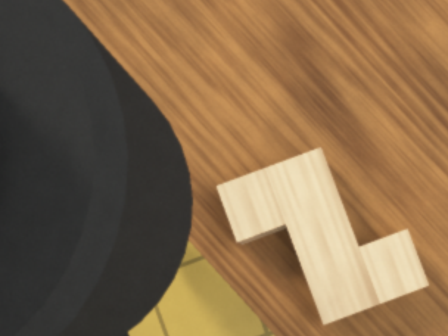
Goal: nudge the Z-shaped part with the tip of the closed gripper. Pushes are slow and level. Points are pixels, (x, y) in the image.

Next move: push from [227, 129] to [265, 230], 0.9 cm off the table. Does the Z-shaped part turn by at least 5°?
Yes
